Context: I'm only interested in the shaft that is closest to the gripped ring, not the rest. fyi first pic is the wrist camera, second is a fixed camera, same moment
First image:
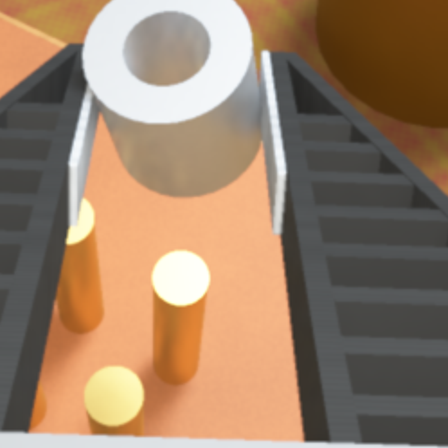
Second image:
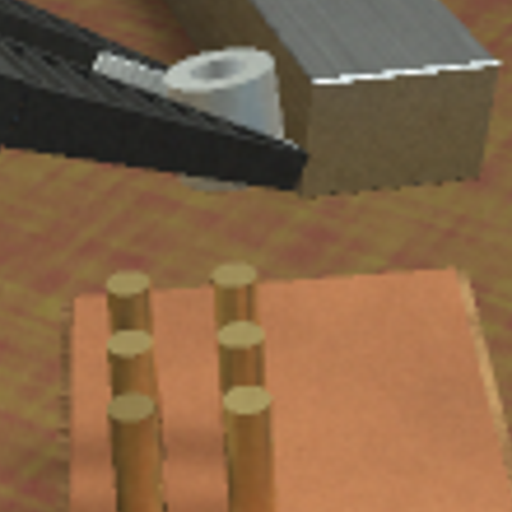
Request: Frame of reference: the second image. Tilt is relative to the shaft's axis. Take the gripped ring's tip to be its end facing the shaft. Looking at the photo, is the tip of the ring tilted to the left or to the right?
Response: To the right.

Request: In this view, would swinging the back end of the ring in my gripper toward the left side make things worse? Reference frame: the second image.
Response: Yes

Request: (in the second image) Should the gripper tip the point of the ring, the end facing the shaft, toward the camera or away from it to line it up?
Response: Away from it

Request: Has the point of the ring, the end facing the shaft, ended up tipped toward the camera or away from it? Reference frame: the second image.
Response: Toward the camera
